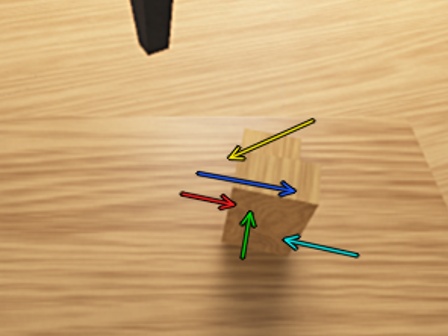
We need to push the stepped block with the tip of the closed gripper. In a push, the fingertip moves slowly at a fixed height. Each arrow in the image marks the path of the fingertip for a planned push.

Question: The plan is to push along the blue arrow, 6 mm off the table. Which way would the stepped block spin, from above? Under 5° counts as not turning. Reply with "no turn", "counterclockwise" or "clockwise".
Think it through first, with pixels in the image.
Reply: The push goes from [198, 173] to [293, 191].
In the image, it goes mostly right.
The center of mass is at [266, 197]. Projected to the push's height, it's at [260, 213].
The push's line passes above the center of mass.
Pushing right, above the center of mass, turns it clockwise.
Answer: clockwise
